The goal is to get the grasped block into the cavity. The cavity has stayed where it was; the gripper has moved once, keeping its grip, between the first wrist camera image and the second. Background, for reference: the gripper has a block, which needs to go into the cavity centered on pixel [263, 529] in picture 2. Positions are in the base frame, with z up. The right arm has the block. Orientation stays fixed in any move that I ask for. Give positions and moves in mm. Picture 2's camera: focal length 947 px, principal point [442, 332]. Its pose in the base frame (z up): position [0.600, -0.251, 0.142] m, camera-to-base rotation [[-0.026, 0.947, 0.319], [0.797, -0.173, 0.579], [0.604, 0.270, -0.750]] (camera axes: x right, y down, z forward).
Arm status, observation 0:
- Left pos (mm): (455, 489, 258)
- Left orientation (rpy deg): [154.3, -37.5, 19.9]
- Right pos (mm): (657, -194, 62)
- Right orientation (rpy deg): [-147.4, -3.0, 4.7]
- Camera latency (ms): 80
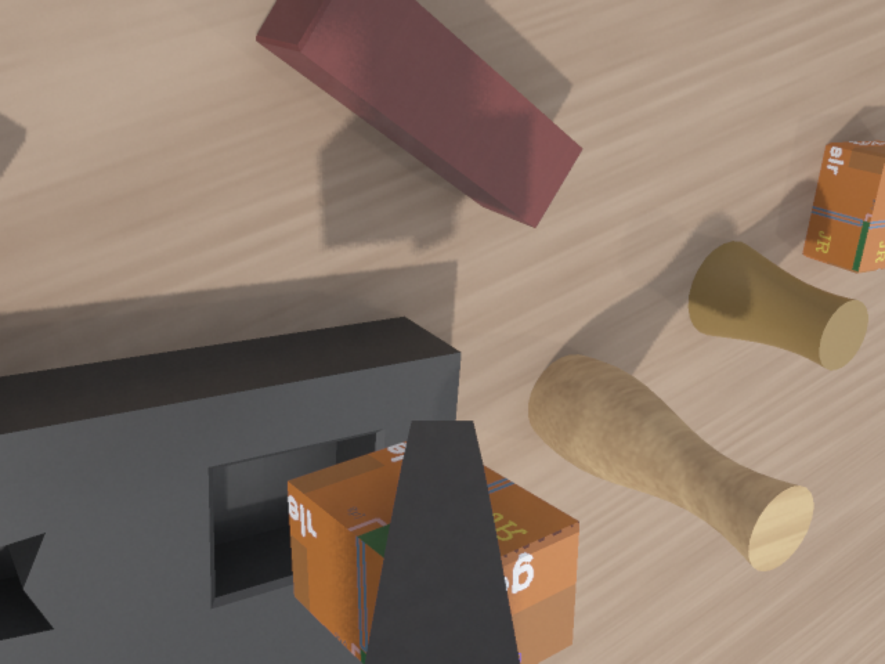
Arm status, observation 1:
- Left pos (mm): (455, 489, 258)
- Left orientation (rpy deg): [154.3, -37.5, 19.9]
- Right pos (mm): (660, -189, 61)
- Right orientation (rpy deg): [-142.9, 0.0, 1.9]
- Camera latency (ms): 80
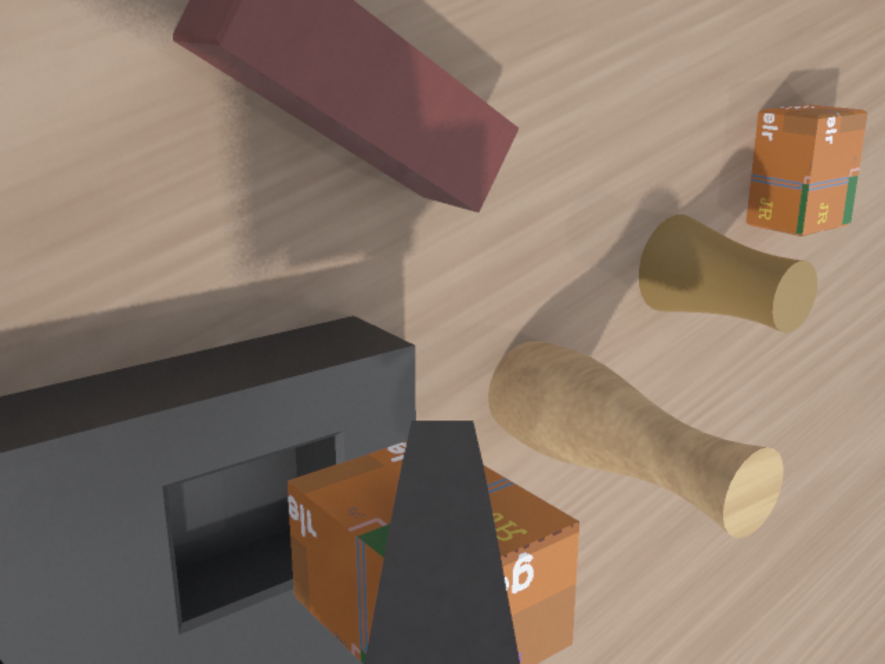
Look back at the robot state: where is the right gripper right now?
(660, -189, 61)
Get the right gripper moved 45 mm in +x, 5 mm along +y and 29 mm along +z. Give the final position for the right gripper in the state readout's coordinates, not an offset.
(705, -184, 90)
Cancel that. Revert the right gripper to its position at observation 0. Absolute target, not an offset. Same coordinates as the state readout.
(657, -194, 62)
